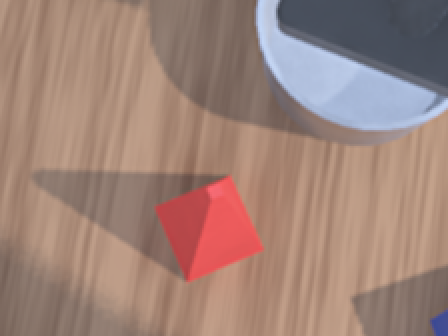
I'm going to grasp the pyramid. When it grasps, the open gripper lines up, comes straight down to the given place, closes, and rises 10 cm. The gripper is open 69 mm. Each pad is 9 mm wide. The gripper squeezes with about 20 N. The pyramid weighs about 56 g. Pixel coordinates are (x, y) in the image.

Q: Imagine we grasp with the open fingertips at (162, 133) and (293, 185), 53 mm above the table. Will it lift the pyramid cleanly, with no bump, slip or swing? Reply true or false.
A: false
